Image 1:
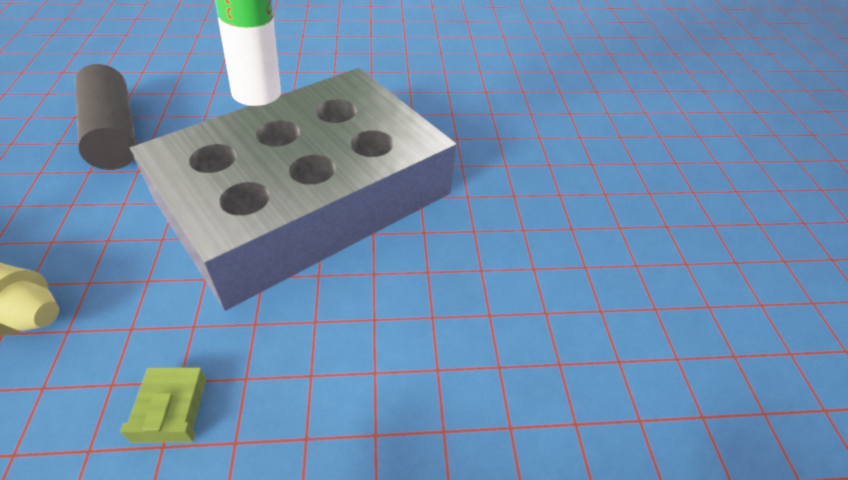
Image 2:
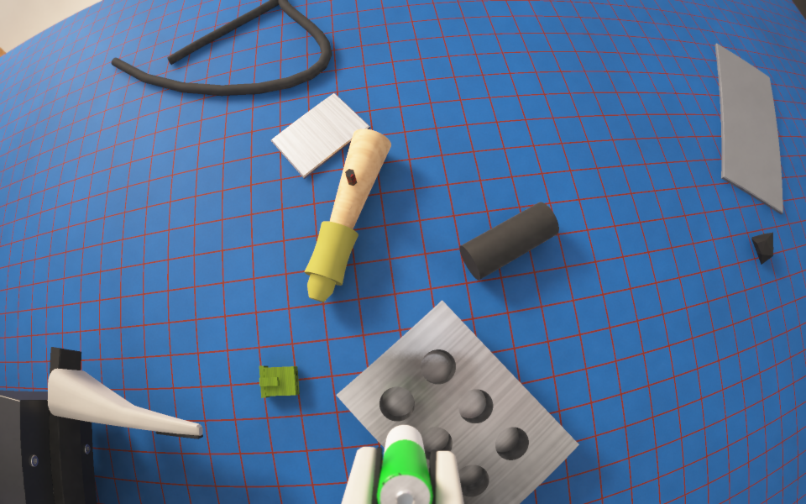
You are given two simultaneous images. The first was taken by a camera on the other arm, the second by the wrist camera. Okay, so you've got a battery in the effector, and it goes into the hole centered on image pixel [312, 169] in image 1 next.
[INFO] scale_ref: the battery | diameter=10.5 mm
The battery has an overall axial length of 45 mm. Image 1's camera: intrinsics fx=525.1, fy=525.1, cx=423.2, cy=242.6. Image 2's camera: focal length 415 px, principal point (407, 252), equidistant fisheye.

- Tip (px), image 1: (256, 93)
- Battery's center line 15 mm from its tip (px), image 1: (247, 28)
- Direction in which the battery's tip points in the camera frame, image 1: [-0.11, 0.67, 0.73]
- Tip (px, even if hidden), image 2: (404, 441)
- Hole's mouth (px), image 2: (434, 443)
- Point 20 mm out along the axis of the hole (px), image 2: (438, 455)
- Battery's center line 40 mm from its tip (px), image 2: (404, 490)
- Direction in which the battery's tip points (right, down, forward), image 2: [-0.01, 0.20, 0.98]
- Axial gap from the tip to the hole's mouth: 30.3 mm
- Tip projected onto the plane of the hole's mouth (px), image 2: (405, 426)
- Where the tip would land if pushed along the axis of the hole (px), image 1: (279, 192)

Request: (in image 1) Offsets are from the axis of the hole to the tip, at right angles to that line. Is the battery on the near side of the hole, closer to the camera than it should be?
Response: Yes

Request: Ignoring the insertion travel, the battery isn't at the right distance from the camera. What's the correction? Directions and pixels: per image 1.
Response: Move it farther from the camera.

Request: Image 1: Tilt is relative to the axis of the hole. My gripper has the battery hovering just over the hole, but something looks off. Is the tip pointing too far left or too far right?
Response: Too far left.

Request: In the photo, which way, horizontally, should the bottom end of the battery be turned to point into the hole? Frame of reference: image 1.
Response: Right
